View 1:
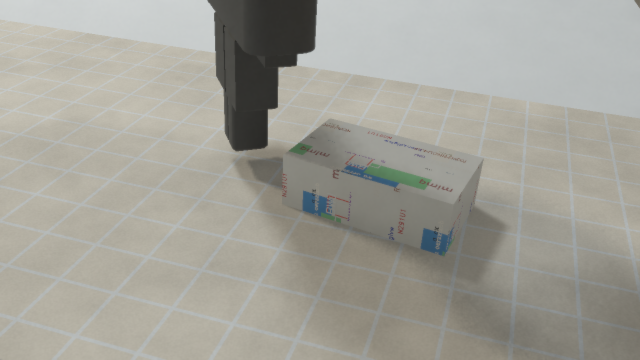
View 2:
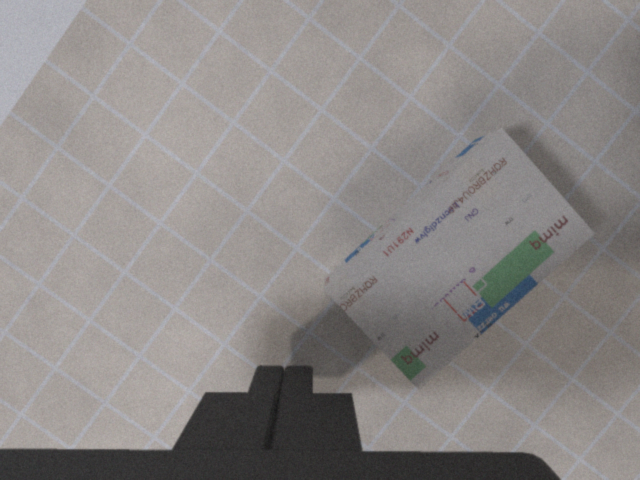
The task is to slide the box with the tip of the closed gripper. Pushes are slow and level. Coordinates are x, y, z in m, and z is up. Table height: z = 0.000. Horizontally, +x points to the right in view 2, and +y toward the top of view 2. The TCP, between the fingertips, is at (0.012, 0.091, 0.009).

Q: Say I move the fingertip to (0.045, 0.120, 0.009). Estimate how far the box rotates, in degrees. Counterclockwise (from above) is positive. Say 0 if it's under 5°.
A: 0

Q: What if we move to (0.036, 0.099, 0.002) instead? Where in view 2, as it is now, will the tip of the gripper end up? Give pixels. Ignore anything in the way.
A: (354, 356)

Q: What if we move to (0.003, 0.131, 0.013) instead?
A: (254, 271)

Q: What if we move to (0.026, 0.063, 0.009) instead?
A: (328, 467)
